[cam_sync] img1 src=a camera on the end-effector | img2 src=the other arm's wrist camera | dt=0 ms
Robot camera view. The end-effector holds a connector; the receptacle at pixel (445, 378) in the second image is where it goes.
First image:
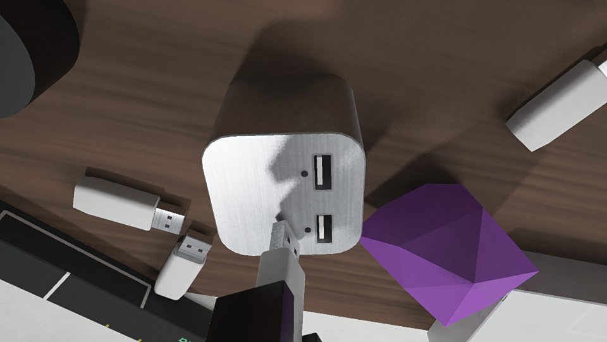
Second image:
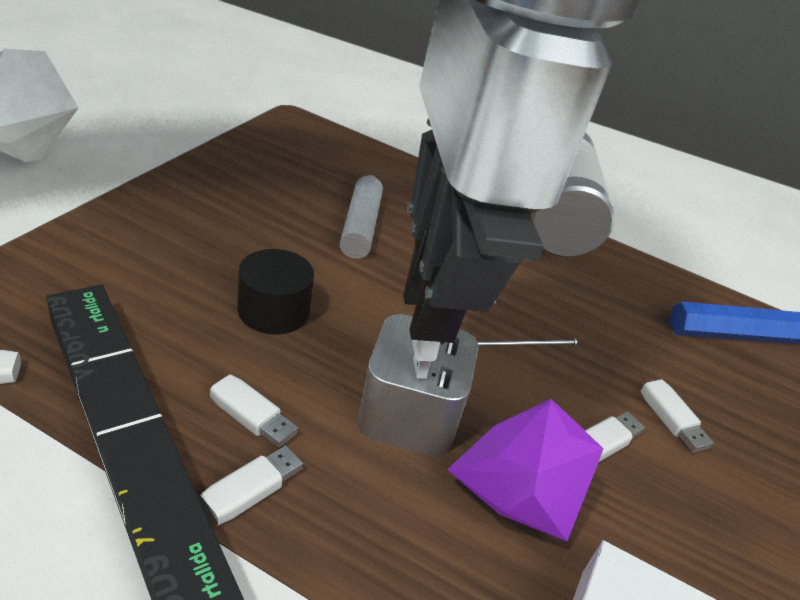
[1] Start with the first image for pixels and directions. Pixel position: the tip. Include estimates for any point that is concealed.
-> [286, 233]

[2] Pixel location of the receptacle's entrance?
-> [324, 229]

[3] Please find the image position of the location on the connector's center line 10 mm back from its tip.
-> [284, 259]

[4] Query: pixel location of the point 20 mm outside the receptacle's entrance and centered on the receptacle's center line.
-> [326, 280]

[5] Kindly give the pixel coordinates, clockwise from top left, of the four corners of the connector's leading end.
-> [272, 222], [286, 219], [300, 244], [287, 247]

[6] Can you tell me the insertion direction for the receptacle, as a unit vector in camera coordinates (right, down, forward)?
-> [0.01, -0.59, 0.81]

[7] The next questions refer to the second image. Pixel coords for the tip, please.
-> [419, 368]

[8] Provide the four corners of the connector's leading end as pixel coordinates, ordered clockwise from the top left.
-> [413, 358], [423, 358], [426, 378], [416, 378]

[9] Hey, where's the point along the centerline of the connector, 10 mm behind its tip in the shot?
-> [423, 352]

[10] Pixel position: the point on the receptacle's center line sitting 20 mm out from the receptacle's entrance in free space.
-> [454, 345]

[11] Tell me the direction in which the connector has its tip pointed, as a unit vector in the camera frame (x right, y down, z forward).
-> [-0.14, 0.74, 0.65]

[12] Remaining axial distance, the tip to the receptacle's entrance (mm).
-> 1.6 mm

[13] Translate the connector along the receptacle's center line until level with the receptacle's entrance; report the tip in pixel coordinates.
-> [419, 371]

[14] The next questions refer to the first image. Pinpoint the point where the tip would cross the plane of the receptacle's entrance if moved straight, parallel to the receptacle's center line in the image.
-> [286, 230]

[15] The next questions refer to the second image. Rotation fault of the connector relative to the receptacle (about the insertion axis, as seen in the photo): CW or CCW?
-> CCW

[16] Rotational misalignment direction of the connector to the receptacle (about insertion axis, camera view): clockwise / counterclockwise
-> counterclockwise

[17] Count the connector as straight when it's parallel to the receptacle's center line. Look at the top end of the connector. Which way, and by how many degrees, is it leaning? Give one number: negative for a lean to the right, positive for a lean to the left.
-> +2°

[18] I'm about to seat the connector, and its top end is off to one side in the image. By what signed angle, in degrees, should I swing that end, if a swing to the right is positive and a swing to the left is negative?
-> 2°

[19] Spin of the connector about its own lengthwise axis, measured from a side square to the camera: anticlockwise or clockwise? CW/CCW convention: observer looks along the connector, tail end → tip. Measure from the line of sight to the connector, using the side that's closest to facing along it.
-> anticlockwise

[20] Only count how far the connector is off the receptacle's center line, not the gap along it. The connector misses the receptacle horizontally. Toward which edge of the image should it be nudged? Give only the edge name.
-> right

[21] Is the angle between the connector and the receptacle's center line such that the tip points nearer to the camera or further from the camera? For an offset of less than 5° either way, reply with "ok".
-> ok

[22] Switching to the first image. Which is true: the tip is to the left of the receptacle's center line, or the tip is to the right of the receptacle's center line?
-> left
